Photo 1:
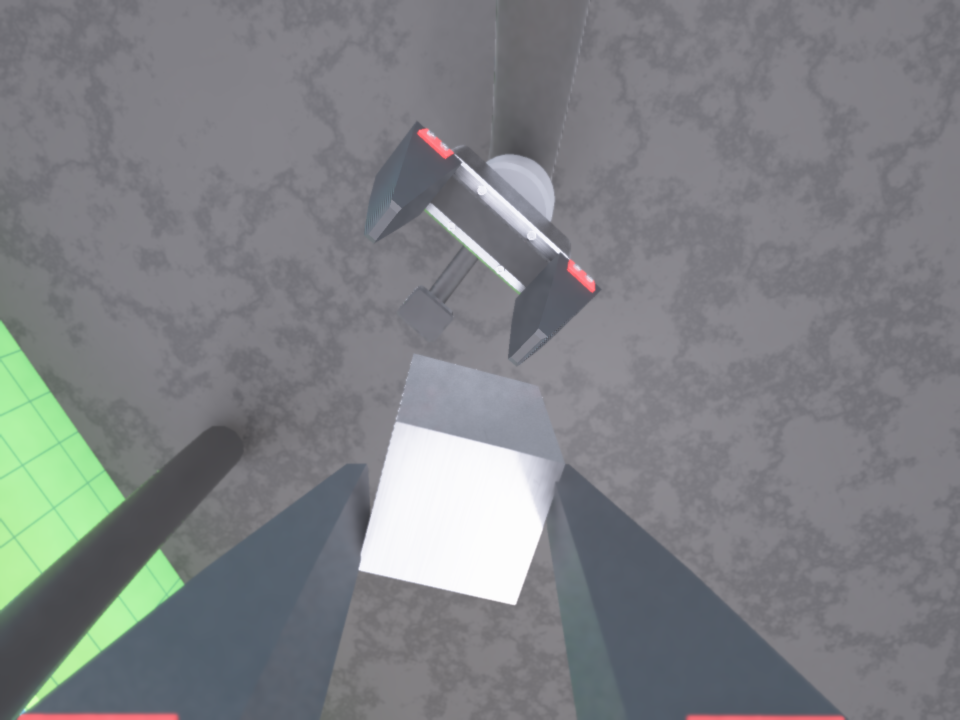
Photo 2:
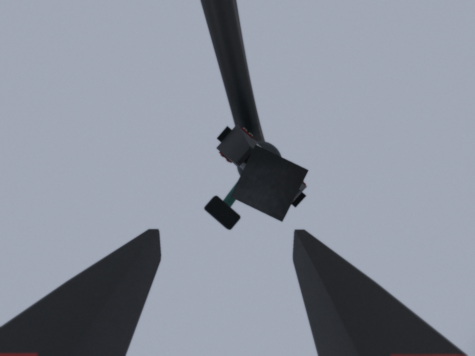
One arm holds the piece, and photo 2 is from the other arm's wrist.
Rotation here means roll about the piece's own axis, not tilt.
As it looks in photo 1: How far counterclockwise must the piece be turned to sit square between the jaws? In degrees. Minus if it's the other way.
16
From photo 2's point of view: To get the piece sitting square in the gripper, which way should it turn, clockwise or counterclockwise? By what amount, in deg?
16° clockwise
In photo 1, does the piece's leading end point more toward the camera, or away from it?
Away
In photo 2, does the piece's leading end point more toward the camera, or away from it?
Toward
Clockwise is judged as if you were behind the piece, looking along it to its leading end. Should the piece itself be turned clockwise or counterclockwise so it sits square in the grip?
Counterclockwise
